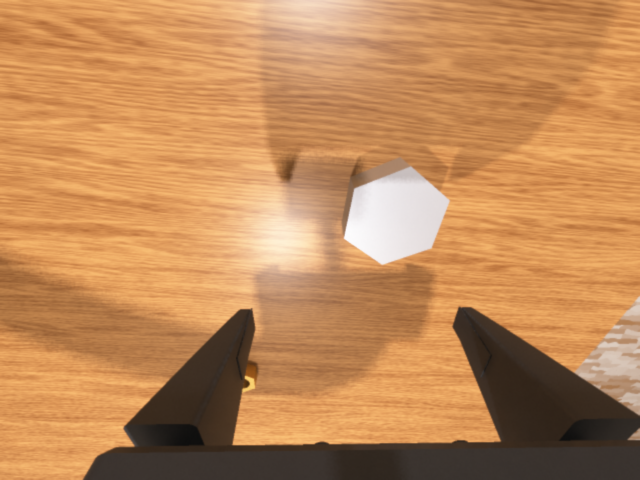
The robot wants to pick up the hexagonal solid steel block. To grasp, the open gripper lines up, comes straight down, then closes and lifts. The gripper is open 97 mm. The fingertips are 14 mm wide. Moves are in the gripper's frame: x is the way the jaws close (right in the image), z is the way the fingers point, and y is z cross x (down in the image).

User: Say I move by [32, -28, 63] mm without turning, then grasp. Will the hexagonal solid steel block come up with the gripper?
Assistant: Yes

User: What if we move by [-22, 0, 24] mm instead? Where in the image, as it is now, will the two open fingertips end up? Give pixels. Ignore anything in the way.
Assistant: [223, 286] and [397, 285]

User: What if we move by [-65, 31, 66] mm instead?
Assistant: [189, 283] and [320, 282]

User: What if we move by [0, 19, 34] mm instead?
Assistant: [268, 300] and [423, 299]

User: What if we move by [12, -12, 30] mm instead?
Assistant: [283, 263] and [457, 261]
